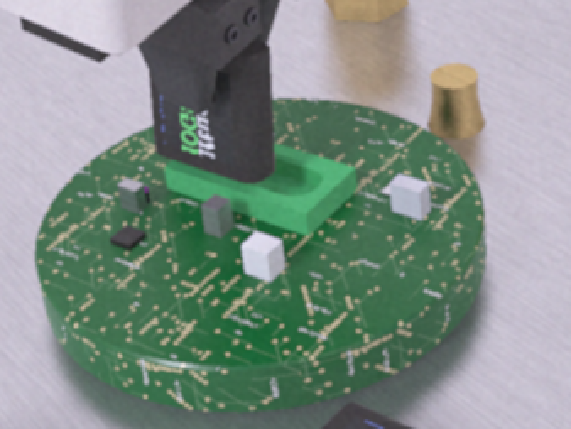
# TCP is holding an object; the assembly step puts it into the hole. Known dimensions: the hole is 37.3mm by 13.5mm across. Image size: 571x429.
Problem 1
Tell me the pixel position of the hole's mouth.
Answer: (258, 167)
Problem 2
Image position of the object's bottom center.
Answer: (214, 161)
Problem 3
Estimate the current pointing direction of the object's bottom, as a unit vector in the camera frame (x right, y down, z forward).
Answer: [0.02, 0.89, 0.45]
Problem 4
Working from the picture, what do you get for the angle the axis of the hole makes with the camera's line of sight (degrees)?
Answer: 56
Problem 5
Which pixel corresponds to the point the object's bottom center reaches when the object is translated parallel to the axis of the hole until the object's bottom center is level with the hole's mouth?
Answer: (215, 169)
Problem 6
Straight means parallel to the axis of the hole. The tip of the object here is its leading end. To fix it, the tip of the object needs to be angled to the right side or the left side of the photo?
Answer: It needs to be angled to the right side.
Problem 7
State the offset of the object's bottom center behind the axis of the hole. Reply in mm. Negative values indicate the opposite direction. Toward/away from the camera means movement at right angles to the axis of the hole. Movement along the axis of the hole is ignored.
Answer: 2
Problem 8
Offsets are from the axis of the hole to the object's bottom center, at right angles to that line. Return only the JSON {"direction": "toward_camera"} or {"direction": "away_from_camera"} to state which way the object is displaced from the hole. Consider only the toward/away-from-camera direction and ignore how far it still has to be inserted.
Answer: {"direction": "away_from_camera"}
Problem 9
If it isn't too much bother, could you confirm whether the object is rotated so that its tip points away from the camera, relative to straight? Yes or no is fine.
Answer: No
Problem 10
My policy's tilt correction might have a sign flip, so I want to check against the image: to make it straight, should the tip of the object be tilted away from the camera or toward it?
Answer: The tip should be tilted away from the camera.
